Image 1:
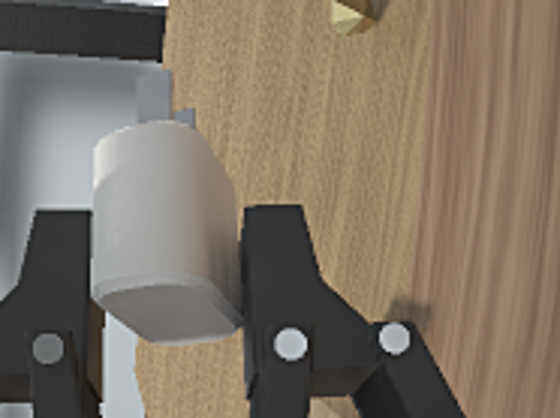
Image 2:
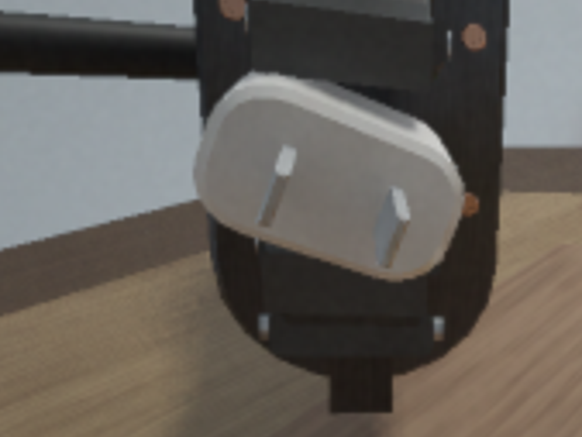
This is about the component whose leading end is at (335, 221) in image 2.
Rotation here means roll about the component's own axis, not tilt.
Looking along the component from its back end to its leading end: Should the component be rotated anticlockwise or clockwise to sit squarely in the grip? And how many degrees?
19° clockwise
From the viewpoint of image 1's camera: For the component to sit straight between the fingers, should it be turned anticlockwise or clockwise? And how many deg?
19° clockwise
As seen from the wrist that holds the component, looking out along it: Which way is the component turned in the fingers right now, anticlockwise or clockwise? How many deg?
19° anticlockwise
